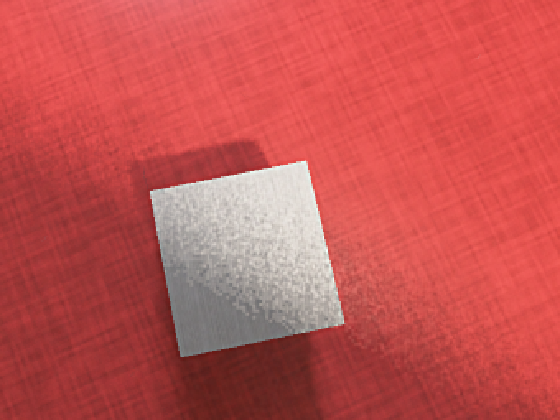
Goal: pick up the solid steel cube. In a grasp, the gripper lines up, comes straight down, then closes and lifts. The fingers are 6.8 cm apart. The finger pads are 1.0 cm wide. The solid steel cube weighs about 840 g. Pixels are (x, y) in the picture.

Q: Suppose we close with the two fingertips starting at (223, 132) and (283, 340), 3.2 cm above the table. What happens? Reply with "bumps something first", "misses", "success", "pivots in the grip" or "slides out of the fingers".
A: success
